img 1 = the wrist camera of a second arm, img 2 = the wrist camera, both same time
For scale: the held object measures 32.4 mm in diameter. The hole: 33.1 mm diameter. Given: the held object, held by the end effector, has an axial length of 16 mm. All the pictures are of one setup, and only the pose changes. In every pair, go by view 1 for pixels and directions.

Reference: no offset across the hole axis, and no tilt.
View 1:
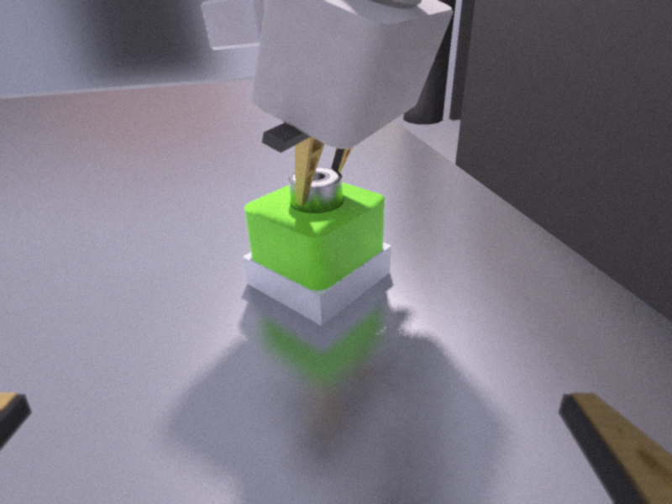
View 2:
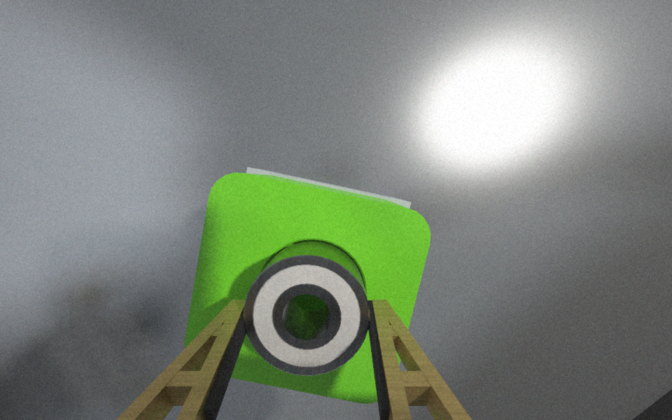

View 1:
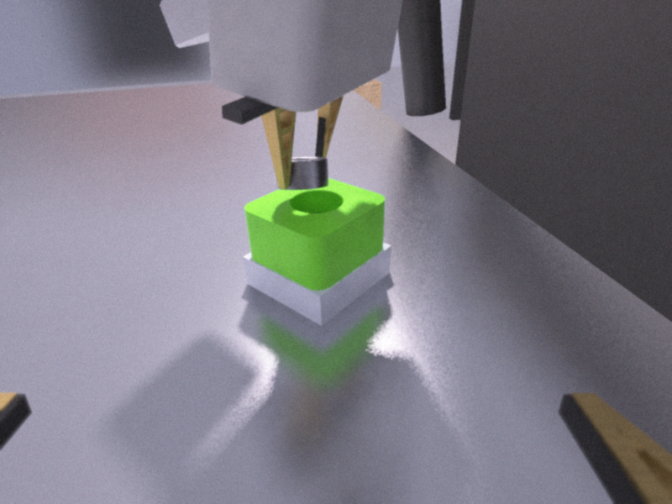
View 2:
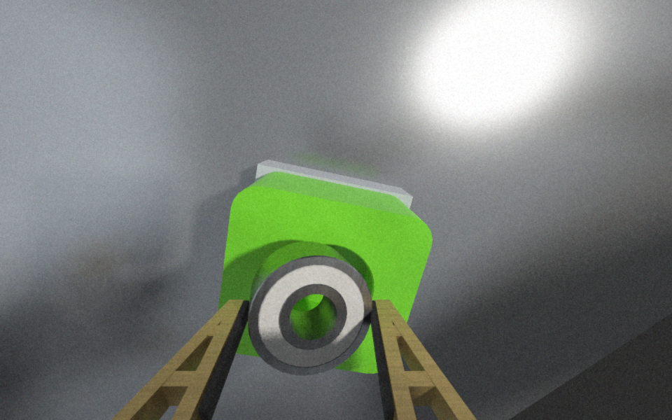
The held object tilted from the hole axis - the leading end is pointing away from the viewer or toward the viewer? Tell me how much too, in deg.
toward, 15.4°

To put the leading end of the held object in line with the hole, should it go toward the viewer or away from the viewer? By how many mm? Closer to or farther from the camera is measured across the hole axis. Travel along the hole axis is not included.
away, 2.5 mm

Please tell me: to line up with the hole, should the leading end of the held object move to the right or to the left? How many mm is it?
right, 8.3 mm

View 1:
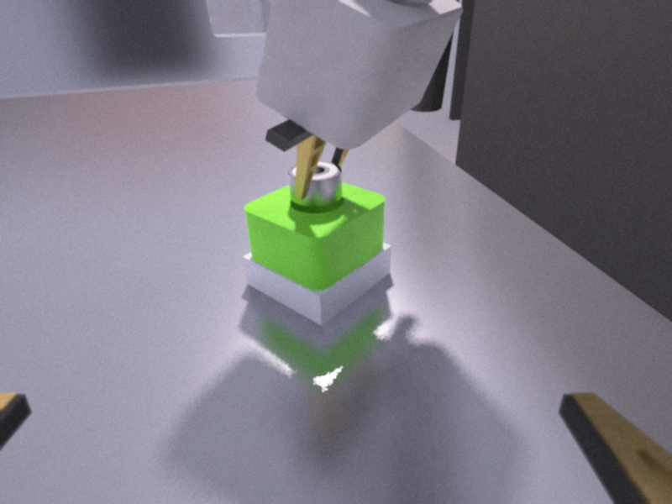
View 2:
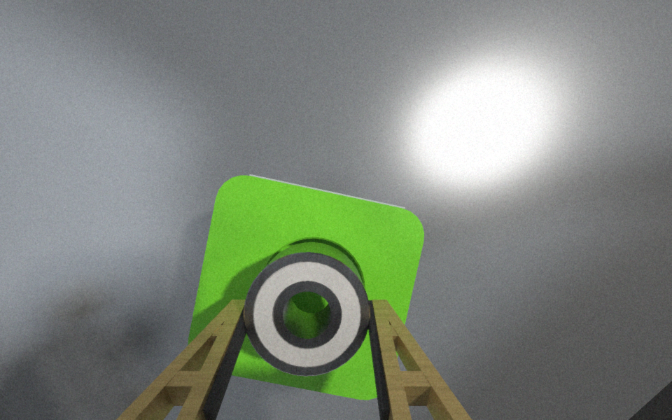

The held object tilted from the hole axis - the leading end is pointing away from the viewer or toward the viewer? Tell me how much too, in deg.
0.0°

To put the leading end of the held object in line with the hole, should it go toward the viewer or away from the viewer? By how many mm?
away, 0.3 mm

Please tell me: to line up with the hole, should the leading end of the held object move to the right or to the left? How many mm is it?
right, 0.1 mm
